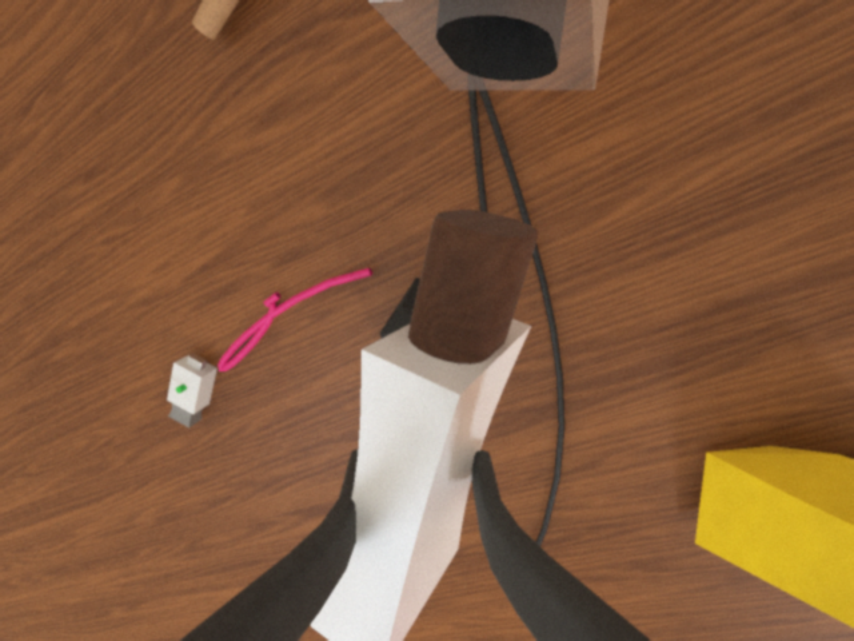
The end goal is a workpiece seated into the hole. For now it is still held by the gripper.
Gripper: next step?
Tilt the workpiece's rear end 8 degrees right and 12 degrees towards the camera, pivoting on its tip. Twist it 6 degrees clockwise, as seen from its rear end. Shift the workpiece 1.7 mm left and 1.9 mm away from the camera. Then guide it straight in.

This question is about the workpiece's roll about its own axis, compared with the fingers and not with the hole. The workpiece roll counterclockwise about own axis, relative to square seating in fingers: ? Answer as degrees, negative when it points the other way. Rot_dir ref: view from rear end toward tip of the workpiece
28

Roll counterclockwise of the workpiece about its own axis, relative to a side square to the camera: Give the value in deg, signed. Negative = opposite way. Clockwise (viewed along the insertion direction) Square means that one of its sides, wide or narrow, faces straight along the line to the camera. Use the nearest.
18

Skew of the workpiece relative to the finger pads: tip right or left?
Right
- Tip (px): (489, 222)
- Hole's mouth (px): (499, 53)
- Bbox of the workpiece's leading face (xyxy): [437, 209, 537, 237]
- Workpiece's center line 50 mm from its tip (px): (425, 461)
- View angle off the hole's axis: 70 degrees
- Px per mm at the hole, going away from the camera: 2.4
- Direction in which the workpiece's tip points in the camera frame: [0.21, -0.90, -0.38]
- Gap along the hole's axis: 26.5 mm
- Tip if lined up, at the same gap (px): (478, 221)
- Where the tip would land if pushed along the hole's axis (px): (510, 49)
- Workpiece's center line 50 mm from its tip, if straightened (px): (454, 499)
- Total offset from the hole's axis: 2.6 mm
